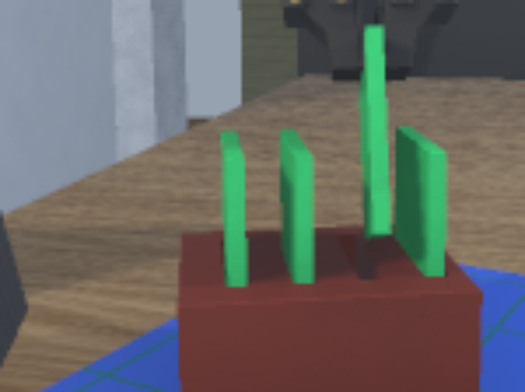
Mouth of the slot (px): [357, 255]
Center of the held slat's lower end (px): [376, 236]
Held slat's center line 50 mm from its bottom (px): [370, 83]
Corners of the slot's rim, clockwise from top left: [335, 234], [355, 233], [383, 279], [359, 280]
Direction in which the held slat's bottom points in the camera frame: [0.02, 0.98, -0.18]
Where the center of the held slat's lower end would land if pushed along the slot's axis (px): [376, 259]
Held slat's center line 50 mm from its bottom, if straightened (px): [377, 81]
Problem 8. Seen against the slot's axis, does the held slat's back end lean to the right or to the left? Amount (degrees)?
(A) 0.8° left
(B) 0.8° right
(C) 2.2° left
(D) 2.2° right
C
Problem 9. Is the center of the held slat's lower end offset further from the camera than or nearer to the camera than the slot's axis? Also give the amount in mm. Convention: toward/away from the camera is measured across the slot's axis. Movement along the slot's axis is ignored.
Hard to tell from this view: probably between 13 mm nearer and 2 mm further. A closer look or another angle would help.
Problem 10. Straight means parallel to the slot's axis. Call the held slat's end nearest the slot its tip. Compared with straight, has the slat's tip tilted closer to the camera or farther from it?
Closer to the camera.
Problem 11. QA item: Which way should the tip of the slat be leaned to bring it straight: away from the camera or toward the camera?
The tip should be leaned 19.2° away from the camera.
